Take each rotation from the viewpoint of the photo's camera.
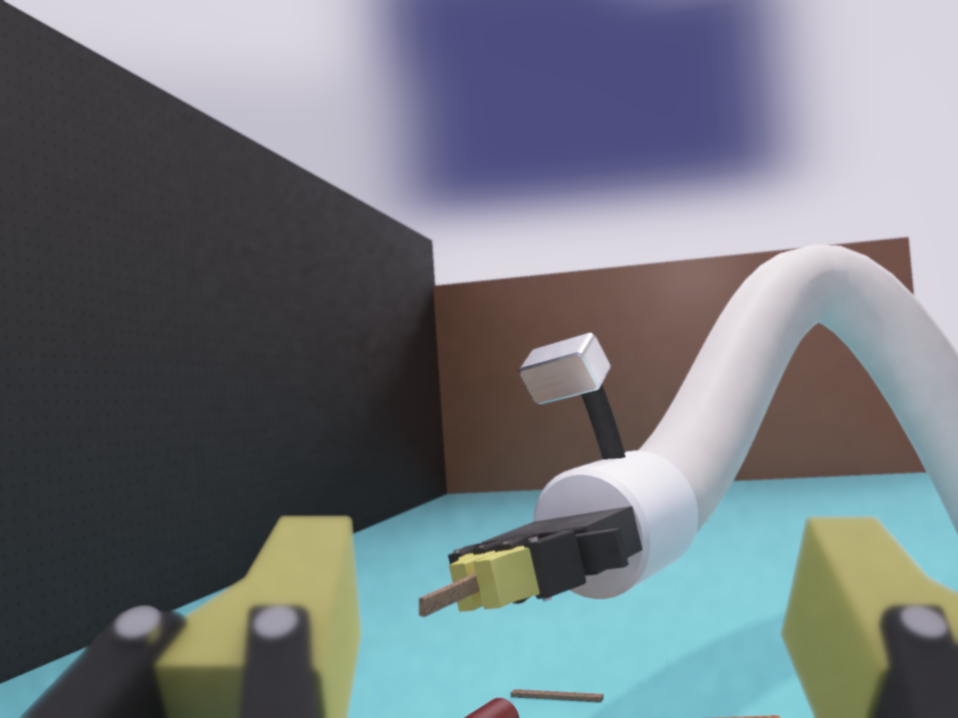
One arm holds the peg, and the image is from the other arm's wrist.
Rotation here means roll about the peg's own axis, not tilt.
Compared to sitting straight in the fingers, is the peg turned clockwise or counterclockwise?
Clockwise
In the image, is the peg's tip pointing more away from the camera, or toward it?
Toward
